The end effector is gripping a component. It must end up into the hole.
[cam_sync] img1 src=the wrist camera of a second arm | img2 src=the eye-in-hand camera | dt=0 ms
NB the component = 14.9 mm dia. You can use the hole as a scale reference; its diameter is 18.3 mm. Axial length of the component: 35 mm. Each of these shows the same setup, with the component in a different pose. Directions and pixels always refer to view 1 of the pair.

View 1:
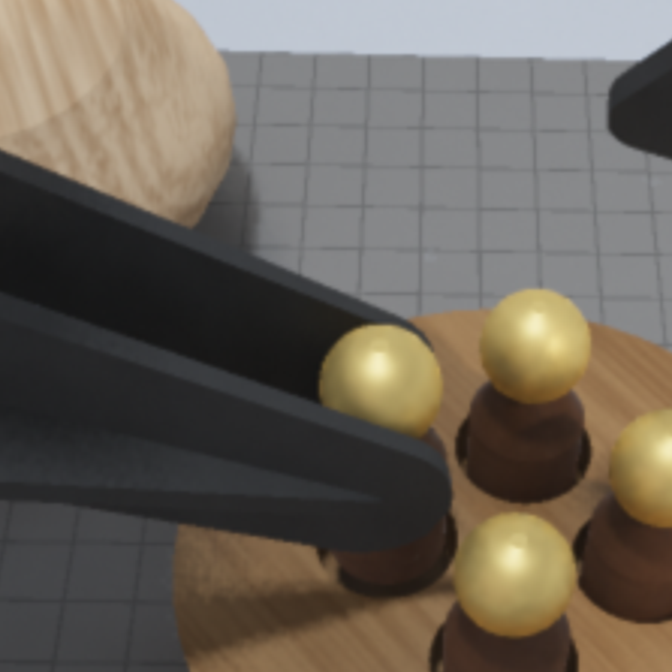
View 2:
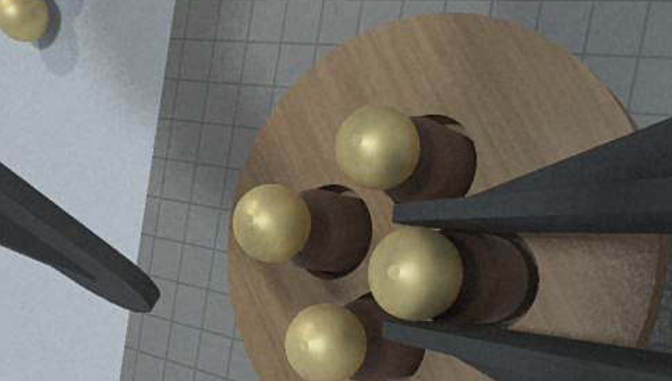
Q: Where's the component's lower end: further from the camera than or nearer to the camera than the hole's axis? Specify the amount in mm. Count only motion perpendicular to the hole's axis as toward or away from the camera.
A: 0 mm

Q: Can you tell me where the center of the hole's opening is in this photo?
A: (386, 537)

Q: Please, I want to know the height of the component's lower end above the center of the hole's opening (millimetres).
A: 0 mm

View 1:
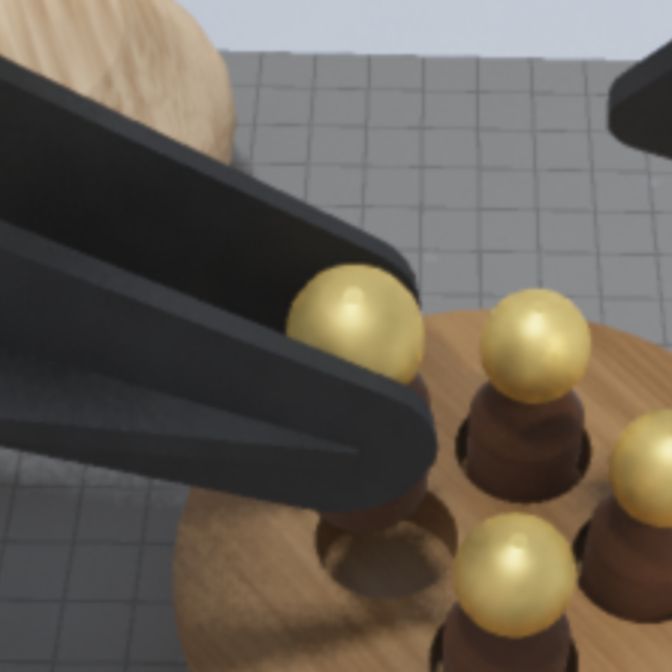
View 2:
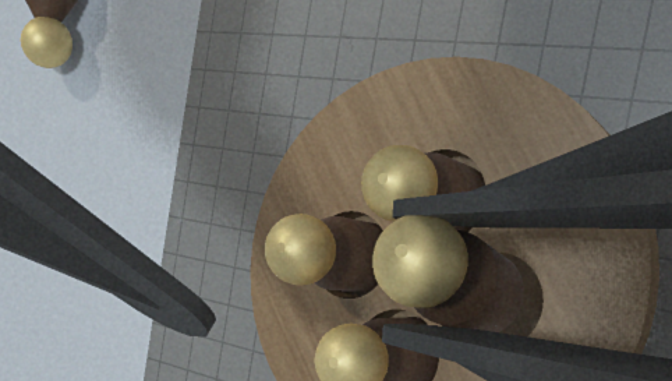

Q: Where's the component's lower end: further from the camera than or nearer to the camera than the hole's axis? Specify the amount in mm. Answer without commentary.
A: nearer, 1 mm

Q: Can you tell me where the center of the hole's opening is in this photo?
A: (386, 537)

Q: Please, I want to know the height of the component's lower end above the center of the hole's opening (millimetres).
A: 15 mm

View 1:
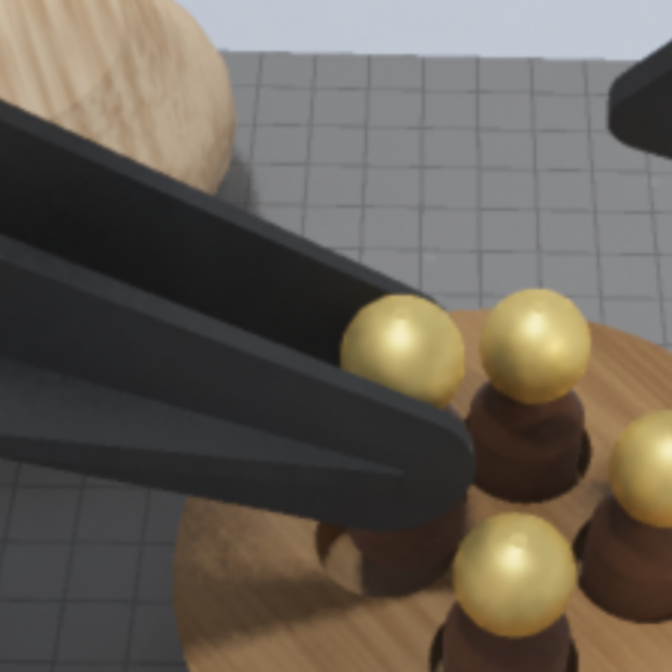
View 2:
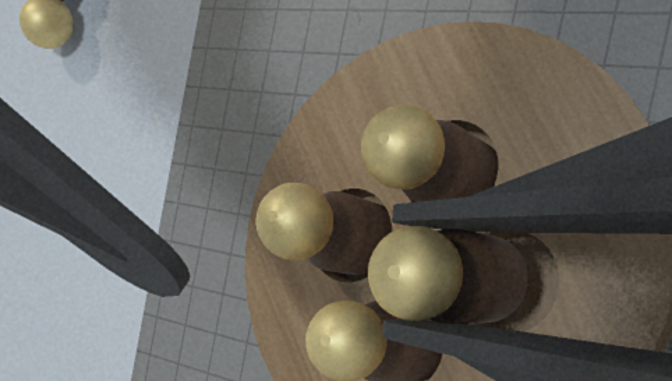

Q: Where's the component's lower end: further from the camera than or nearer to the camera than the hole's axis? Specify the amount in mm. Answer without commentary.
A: 0 mm

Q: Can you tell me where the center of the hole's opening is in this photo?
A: (386, 537)

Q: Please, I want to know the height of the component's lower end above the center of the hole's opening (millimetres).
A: 3 mm

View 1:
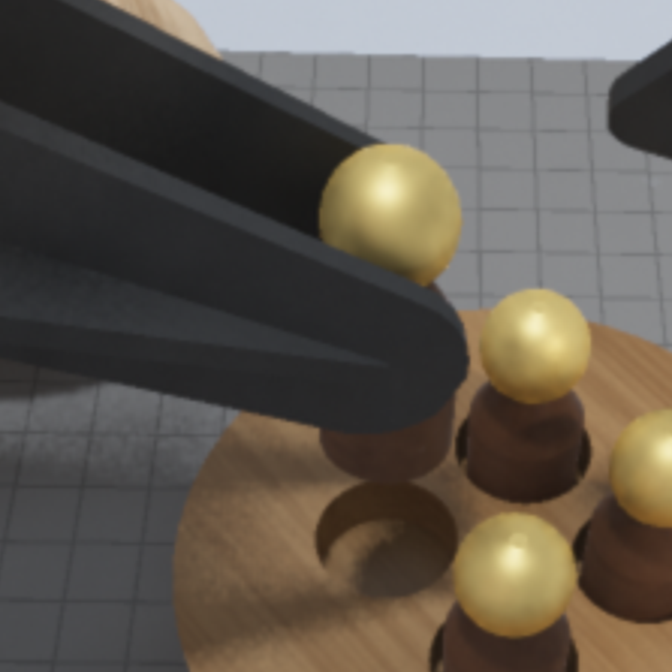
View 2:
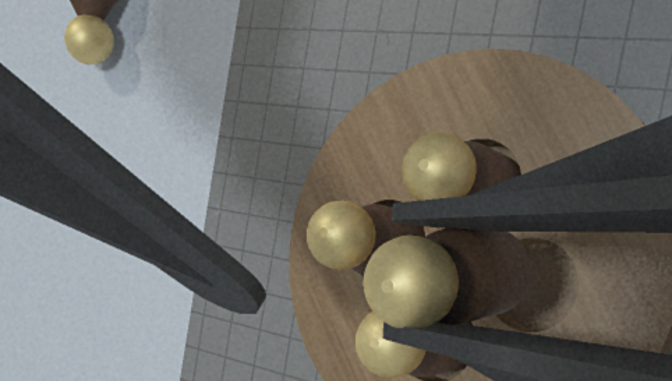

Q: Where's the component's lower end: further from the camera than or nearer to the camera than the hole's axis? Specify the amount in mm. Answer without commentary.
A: nearer, 2 mm

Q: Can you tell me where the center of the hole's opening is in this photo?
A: (386, 537)

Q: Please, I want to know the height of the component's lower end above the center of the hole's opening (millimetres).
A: 22 mm

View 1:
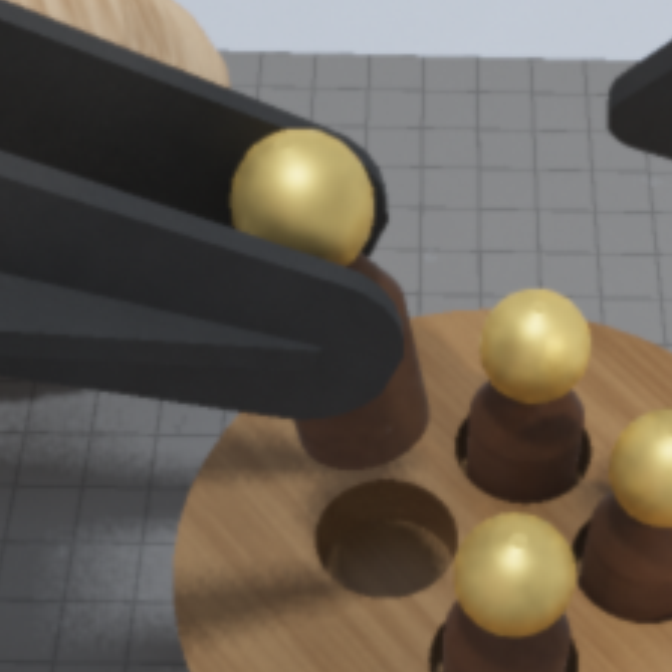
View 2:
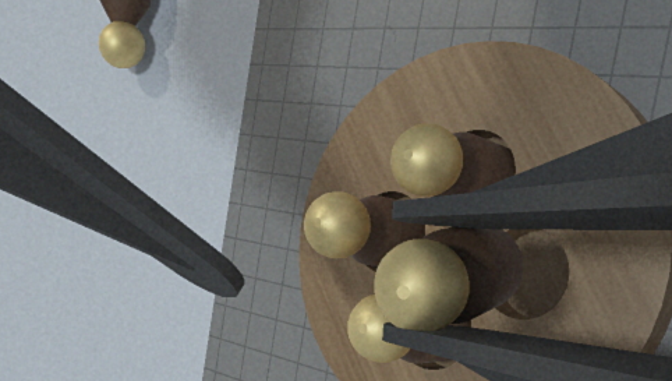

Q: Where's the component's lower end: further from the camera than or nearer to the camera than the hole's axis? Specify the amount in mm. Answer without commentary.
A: 0 mm

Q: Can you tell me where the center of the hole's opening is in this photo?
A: (386, 537)

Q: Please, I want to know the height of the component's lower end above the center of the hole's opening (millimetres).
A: 23 mm

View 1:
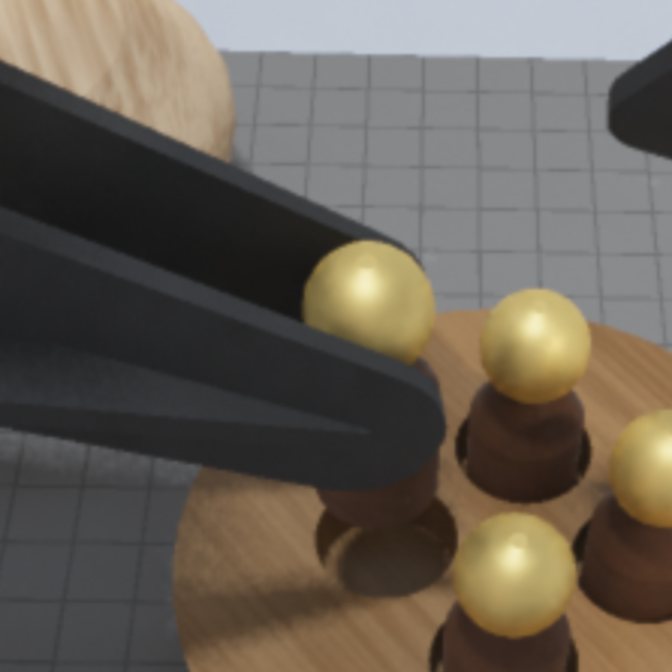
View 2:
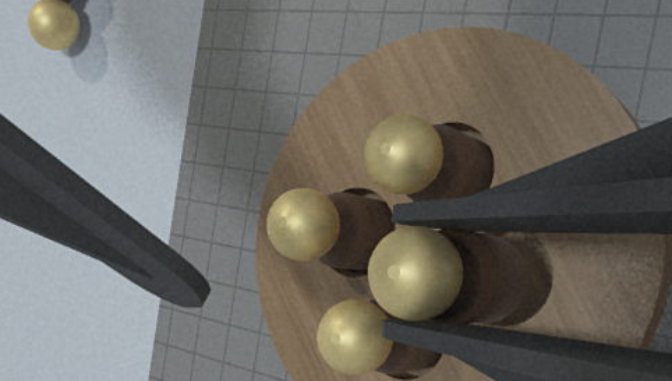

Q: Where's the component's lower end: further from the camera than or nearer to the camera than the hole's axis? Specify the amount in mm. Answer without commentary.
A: further, 1 mm

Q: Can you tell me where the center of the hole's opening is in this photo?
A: (386, 537)

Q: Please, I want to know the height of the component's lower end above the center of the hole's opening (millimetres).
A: 11 mm
